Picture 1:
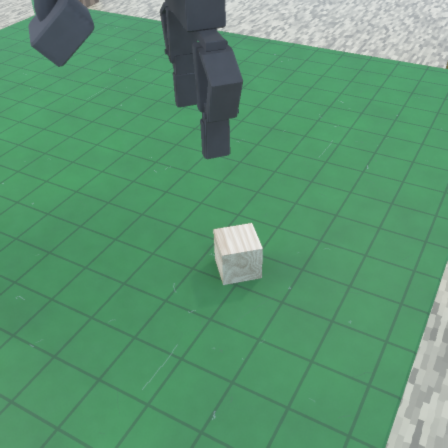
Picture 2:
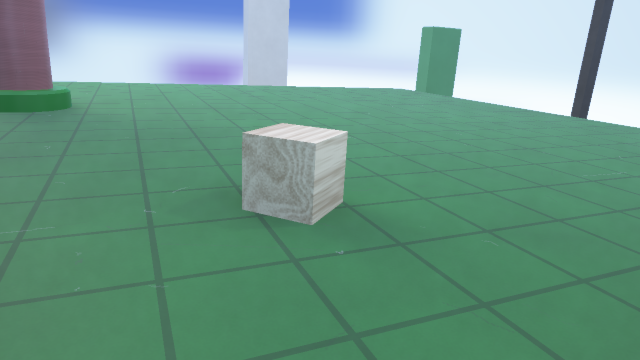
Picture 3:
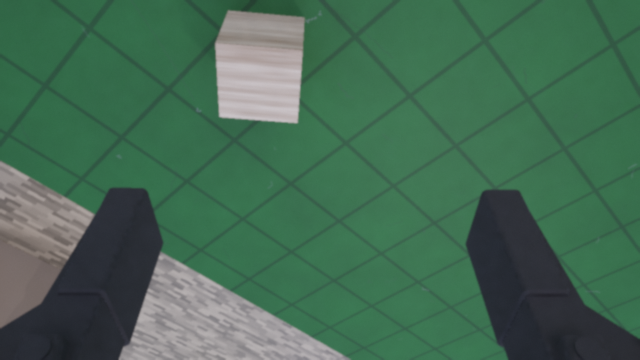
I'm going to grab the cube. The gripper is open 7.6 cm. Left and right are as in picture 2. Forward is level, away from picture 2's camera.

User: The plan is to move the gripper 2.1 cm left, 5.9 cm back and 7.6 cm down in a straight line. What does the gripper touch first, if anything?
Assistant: Nothing
